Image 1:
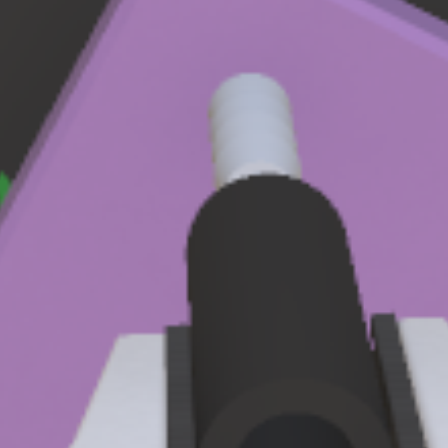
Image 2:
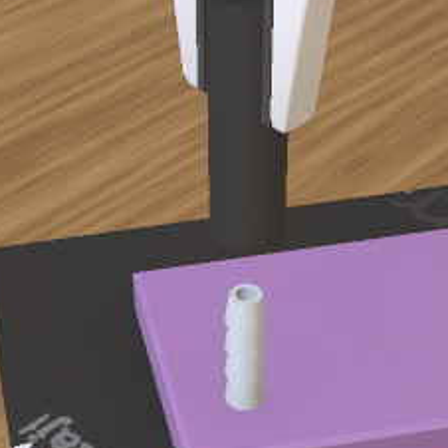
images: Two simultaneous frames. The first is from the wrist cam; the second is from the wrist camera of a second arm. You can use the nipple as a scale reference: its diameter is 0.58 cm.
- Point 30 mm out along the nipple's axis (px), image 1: (281, 369)
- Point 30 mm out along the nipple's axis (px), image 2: (248, 92)
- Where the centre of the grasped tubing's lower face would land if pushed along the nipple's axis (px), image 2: (246, 293)
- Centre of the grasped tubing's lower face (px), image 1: (266, 249)
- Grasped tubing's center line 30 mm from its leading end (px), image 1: (292, 445)
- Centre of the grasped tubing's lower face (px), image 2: (247, 231)
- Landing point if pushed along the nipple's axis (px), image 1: (260, 196)
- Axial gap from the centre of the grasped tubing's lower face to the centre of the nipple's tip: 10.1 mm
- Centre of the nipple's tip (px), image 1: (259, 195)
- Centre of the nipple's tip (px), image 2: (246, 294)
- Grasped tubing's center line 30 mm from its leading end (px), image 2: (249, 12)
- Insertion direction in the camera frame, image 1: [-0.01, -0.30, 0.95]
